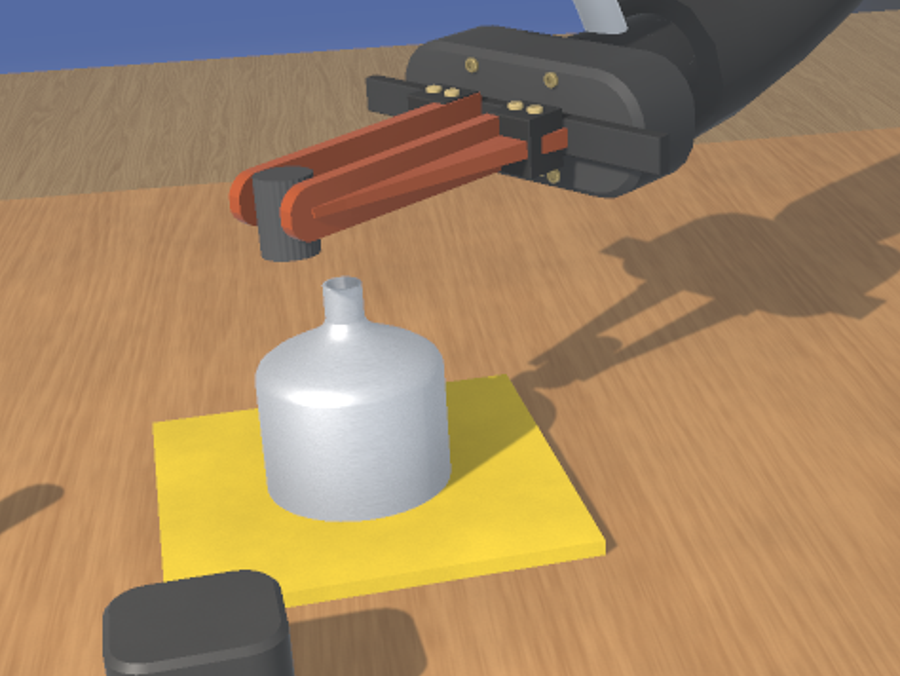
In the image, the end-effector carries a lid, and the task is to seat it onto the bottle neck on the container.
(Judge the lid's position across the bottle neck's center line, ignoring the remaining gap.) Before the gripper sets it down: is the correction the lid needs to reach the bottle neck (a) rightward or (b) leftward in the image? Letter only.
a
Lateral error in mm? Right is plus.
-14.0 mm
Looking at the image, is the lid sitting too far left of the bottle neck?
Yes
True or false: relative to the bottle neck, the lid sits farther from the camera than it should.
False
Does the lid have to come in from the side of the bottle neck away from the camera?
No
